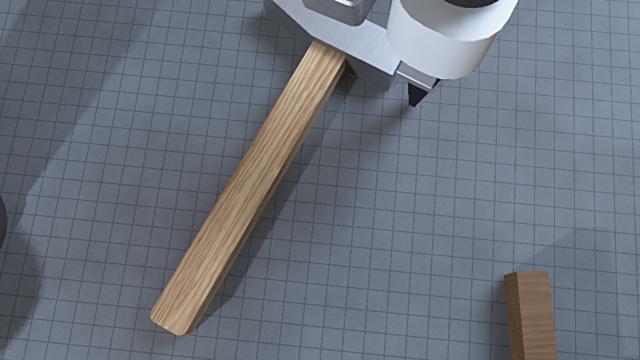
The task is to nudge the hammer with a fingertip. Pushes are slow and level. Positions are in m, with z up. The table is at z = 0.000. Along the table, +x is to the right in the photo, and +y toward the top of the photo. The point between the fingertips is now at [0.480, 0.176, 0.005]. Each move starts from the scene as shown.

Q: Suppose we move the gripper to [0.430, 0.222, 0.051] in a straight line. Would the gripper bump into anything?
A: Yes.

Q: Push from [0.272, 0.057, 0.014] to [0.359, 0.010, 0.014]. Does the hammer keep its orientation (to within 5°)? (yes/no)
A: no

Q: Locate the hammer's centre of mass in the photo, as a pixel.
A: [333, 55]
